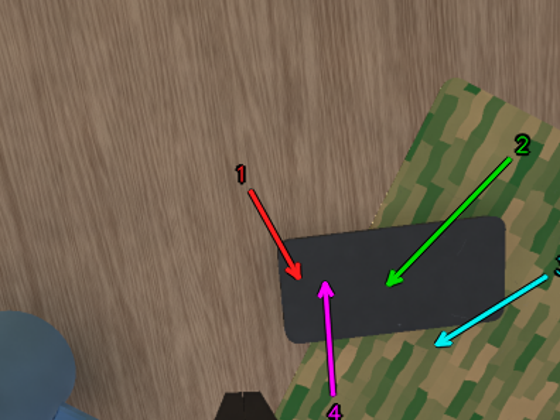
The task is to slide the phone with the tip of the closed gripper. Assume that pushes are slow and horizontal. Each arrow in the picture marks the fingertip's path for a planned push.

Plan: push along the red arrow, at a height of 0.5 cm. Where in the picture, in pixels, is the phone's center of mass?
(391, 280)

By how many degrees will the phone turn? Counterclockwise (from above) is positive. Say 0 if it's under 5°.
13
